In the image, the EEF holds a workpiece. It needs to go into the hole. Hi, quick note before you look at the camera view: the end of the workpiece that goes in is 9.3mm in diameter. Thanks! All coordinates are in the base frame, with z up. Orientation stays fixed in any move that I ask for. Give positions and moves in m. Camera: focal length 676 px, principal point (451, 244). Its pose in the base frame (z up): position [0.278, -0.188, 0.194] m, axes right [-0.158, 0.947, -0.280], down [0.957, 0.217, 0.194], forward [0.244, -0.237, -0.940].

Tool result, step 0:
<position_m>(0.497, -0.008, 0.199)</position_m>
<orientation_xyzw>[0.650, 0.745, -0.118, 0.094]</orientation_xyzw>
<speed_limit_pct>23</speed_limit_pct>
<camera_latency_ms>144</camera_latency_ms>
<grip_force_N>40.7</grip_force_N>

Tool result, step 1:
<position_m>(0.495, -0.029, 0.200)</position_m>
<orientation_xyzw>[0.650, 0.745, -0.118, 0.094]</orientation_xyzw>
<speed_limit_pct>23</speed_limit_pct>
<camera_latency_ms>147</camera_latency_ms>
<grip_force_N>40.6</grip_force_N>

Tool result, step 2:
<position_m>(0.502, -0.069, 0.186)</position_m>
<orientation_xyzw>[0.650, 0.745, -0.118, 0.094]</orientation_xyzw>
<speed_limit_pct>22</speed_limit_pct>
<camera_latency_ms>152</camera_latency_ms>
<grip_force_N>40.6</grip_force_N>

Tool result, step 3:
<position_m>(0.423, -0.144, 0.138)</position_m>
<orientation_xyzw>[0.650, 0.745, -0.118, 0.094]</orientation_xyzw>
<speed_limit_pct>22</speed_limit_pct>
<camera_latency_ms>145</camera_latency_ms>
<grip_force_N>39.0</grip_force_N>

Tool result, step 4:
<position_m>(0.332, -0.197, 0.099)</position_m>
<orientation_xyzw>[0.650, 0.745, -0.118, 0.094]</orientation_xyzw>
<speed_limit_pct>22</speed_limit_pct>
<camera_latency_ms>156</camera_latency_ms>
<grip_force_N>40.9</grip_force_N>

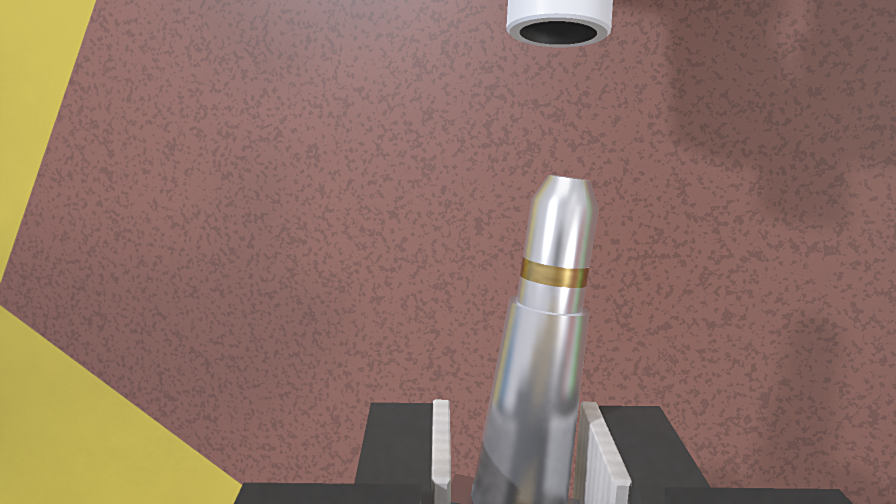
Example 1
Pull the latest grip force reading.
40.9 N
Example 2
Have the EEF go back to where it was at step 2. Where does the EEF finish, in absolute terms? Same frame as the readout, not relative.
(0.502, -0.069, 0.186)
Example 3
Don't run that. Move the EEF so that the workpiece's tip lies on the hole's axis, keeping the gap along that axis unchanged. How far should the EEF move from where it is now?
(0.000, -0.003, 0.000)
